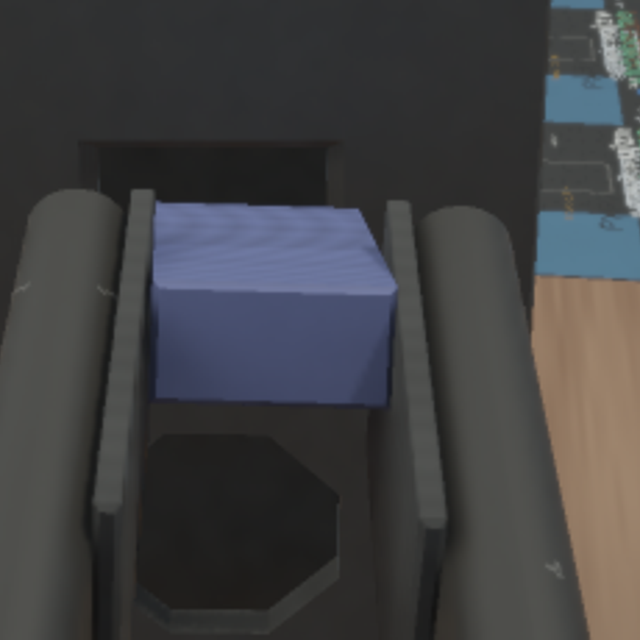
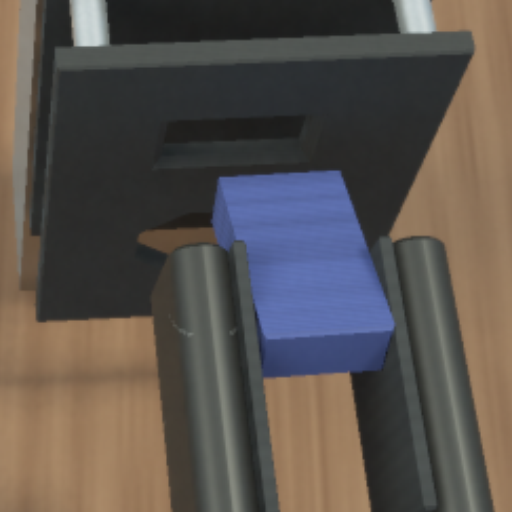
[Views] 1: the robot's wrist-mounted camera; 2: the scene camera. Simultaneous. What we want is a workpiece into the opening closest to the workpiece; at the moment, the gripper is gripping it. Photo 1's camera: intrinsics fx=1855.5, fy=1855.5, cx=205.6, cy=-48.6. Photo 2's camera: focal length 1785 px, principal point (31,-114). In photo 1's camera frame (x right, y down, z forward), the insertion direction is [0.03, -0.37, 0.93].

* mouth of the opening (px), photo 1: (212,215)
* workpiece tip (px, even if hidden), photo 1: (254,255)
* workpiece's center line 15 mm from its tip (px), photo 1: (263,299)
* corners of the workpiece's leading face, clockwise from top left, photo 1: (161,207), (351,213), (347,303), (158,297)
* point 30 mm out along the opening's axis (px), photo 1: (200,416)
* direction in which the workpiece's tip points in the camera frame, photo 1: [-0.02, -0.06, 1.00]
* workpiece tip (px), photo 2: (274,193)
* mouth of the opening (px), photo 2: (237,142)
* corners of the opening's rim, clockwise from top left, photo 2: (169,125), (315,119), (302,158), (162,164)
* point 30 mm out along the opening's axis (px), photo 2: (266,342)
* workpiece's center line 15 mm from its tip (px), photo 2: (300,275)
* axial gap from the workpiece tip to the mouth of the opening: 8.8 mm
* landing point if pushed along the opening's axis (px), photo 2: (265,137)
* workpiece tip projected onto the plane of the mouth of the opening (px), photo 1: (255,204)
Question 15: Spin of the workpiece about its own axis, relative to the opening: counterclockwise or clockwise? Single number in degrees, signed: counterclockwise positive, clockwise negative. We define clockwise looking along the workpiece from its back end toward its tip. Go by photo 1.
-3
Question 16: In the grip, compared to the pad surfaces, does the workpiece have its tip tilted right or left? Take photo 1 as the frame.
left
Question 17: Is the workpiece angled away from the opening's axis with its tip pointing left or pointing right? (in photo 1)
left
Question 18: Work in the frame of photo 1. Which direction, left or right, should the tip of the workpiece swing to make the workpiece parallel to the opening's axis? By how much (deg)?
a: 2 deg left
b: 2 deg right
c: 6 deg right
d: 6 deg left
b
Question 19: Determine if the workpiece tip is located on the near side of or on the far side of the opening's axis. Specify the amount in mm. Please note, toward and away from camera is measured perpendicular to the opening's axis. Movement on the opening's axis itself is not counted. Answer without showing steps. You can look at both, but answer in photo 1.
near side, 1.4 mm
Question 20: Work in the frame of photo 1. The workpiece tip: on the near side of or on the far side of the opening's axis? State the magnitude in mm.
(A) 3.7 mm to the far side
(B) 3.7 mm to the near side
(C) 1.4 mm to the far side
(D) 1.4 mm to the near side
D
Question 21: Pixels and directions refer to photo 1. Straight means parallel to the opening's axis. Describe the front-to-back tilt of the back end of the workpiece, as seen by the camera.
Leaning toward the camera
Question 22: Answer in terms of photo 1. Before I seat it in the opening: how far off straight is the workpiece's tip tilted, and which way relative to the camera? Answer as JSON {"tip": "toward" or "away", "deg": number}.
{"tip": "away", "deg": 18}
